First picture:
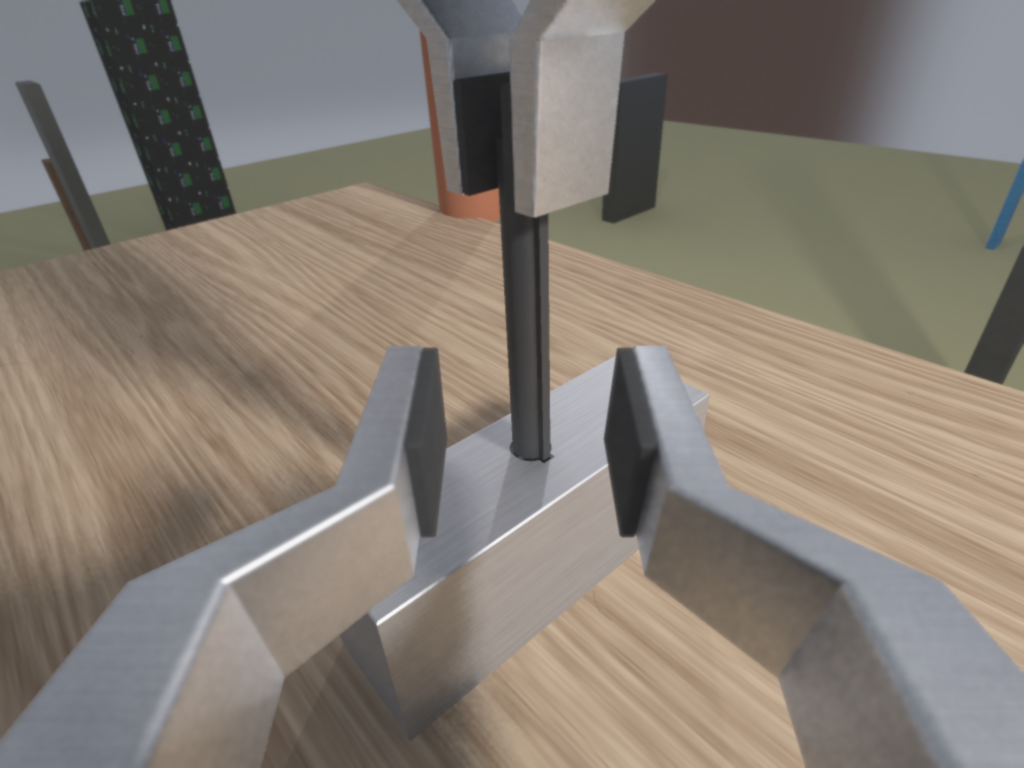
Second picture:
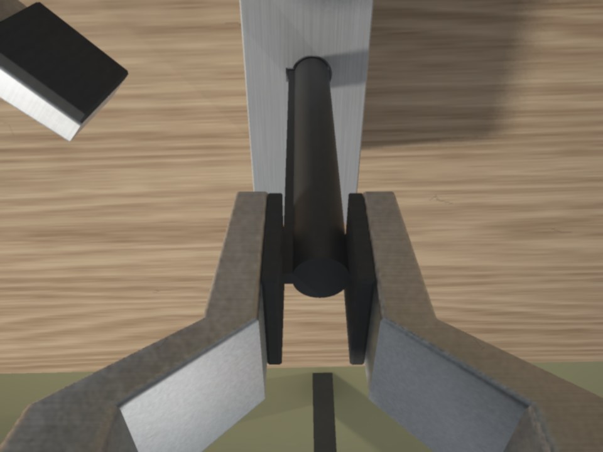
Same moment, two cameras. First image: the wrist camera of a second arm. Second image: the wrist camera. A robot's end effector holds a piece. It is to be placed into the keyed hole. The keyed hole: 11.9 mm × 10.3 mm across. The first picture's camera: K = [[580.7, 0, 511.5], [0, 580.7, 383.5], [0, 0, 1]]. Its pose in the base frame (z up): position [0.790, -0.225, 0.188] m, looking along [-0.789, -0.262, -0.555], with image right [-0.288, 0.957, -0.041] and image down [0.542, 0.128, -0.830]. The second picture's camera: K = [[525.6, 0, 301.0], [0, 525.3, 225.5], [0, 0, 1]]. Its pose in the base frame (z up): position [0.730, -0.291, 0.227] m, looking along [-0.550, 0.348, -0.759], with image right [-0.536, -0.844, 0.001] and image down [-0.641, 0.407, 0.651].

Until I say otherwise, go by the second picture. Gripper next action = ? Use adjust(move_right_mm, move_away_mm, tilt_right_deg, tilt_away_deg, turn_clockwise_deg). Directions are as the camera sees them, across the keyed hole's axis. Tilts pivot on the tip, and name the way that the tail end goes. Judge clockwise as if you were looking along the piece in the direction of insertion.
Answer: adjust(0.0, 0.0, 0, 0, 0)
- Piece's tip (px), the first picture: (530, 446)
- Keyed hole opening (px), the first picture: (530, 447)
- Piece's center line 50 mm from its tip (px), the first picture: (524, 273)
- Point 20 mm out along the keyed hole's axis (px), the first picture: (528, 385)
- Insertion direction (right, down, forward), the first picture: [0.04, 0.83, 0.56]
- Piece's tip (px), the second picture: (311, 74)
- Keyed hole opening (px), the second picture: (311, 74)
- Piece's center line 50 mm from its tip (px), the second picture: (316, 178)
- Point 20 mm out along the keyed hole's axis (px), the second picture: (312, 108)
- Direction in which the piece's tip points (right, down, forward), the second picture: [0.00, -0.65, 0.76]
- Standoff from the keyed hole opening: 0 mm
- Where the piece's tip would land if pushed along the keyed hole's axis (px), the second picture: (311, 74)
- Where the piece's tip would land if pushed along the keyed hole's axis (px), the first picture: (530, 447)
